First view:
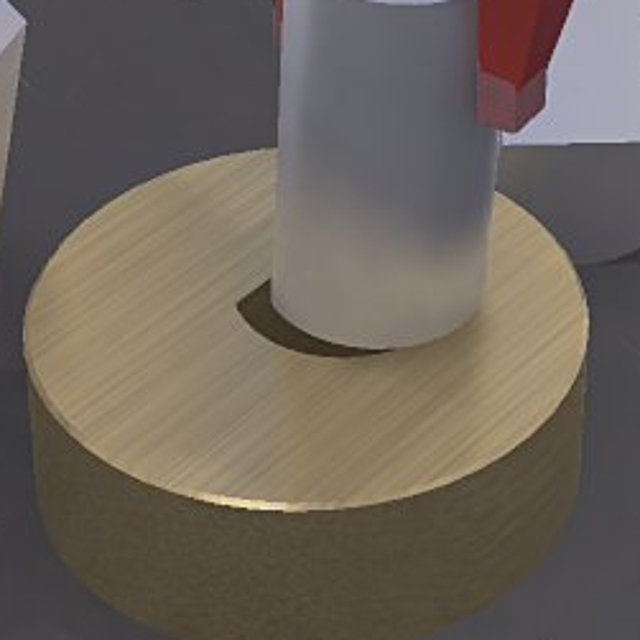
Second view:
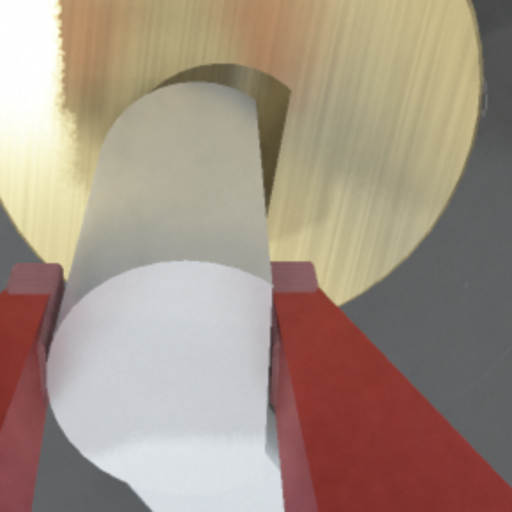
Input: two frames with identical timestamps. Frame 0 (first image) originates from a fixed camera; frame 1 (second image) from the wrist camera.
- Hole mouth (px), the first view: (345, 284)
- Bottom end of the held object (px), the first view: (375, 278)
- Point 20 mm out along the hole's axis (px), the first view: (344, 188)
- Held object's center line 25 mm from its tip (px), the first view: (383, 155)
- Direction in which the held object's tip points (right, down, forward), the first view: [-0.15, 0.81, 0.57]
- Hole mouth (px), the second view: (219, 163)
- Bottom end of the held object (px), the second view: (195, 179)
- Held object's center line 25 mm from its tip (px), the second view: (193, 241)
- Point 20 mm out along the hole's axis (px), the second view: (222, 205)
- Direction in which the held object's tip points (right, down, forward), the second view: [0.06, -0.54, 0.84]
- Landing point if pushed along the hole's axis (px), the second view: (195, 176)
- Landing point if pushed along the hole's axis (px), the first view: (375, 285)

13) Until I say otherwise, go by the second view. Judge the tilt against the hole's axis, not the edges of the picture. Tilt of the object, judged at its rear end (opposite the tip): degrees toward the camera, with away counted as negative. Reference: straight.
-2.5°

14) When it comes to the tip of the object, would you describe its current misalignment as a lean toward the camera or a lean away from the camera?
Toward

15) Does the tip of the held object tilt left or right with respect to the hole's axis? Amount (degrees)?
1.7° right

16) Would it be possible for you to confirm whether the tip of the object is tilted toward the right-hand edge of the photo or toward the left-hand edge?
It is tilted toward the right-hand edge.

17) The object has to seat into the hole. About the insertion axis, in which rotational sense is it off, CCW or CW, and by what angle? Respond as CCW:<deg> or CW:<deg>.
CCW:8.1

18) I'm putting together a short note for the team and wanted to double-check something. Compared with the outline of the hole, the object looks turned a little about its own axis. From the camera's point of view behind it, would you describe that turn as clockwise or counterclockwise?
Counterclockwise

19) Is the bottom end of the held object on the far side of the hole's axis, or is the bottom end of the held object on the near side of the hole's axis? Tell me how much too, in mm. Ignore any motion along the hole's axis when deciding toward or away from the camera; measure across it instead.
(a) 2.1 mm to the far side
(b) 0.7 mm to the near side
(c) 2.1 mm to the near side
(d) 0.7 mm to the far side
a

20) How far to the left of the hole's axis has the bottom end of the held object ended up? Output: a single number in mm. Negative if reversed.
4.4

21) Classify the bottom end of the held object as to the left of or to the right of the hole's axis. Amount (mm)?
4.4 mm left

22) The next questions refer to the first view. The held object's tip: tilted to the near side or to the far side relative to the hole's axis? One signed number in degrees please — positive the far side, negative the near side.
-1.4
